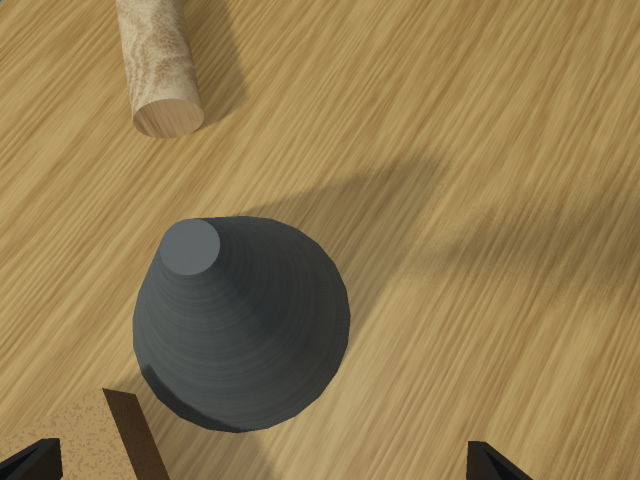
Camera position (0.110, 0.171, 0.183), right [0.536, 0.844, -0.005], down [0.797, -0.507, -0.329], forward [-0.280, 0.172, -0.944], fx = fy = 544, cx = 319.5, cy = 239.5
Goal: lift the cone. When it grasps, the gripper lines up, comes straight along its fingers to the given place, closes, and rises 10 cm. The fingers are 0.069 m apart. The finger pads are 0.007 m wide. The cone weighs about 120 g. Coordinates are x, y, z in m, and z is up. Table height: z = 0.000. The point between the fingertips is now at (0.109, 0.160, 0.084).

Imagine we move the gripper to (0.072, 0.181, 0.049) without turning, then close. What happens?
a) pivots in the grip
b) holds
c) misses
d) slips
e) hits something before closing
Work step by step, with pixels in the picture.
Open fingertips: (141, 271) and (410, 273)
Their height above the table: 0.049 m
Way in: clear.
The fingers overlap it by 0.026 m from their tips.
Width at the pads: 0.035 m
Once gripped, the pads press on it about 25° from head-on.
Weight: about 120 g
Center of mass: (231, 302)
The pads can hold that.
Answer: b

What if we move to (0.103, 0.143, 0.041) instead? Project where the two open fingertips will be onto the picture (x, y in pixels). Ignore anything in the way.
(66, 467) and (351, 469)

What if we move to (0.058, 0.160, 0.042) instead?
(55, 277) and (311, 278)

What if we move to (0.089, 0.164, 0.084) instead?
(35, 344) and (415, 346)
